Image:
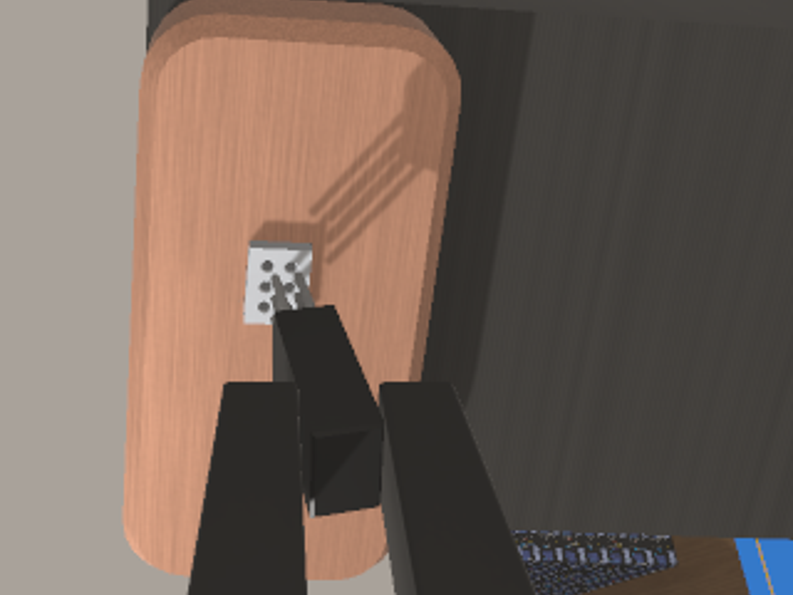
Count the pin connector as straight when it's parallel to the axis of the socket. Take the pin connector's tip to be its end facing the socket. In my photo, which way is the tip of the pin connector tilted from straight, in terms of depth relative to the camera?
Toward the camera
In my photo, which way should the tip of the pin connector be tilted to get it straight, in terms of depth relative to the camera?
Away from the camera
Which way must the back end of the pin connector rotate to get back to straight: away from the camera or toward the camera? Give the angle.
Toward the camera, 2.2°
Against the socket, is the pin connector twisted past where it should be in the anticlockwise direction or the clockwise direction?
anticlockwise
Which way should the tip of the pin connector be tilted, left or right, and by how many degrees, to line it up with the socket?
Right, 8.8 degrees
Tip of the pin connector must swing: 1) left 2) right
2
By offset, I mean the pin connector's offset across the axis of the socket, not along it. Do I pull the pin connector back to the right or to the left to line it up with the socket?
left
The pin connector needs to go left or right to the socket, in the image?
Left
